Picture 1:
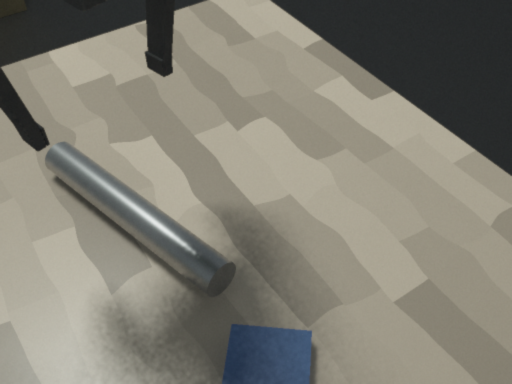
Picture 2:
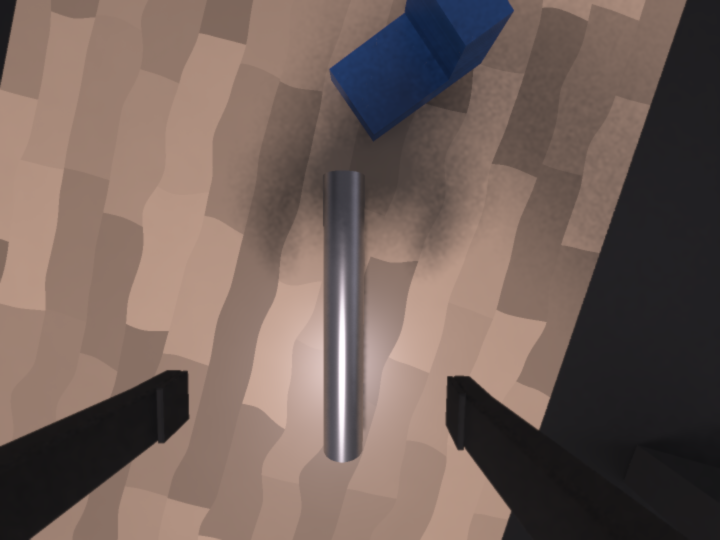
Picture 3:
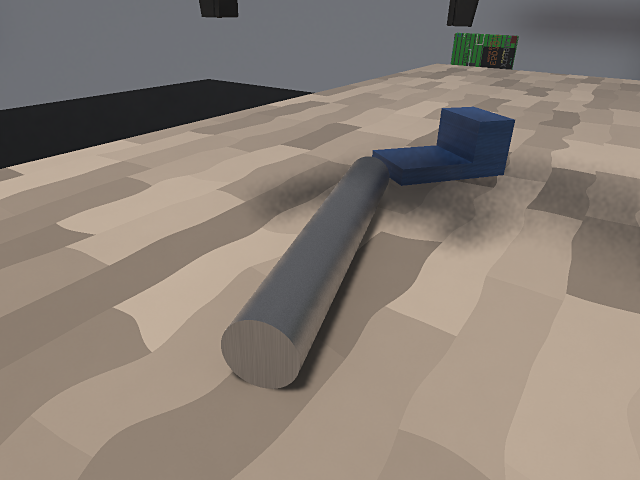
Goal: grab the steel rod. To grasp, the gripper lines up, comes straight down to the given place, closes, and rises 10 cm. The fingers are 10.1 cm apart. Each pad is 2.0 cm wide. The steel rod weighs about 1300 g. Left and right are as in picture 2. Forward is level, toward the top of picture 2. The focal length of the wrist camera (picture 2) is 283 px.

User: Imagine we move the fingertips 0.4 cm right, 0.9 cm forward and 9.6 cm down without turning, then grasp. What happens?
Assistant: It slips out as the fingers close.

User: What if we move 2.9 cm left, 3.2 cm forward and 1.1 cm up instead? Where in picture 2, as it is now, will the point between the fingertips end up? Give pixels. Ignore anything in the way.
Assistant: [227, 325]

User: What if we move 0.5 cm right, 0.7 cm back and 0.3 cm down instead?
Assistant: [329, 410]

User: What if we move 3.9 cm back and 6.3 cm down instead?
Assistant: [333, 406]

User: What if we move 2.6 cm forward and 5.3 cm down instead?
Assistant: [331, 306]

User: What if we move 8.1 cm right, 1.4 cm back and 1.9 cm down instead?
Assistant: [499, 405]

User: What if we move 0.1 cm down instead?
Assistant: [317, 395]

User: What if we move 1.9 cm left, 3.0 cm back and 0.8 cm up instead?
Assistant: [264, 484]
